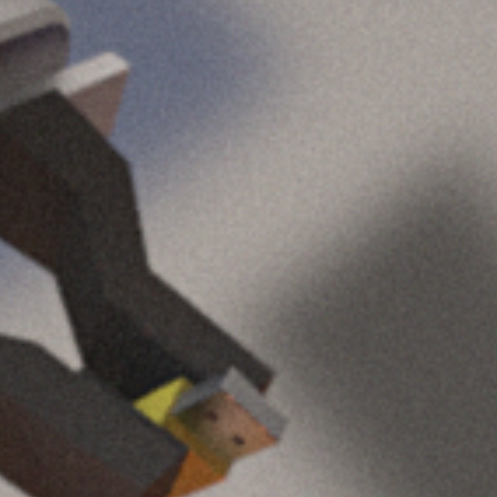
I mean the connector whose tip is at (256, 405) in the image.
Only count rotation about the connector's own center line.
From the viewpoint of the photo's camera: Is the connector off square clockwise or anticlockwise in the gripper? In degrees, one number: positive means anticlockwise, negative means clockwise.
17
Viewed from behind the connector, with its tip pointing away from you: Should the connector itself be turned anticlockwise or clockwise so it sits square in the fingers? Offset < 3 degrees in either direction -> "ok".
Anticlockwise
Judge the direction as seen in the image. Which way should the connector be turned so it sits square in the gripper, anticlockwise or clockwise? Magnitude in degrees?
Clockwise, 17 degrees
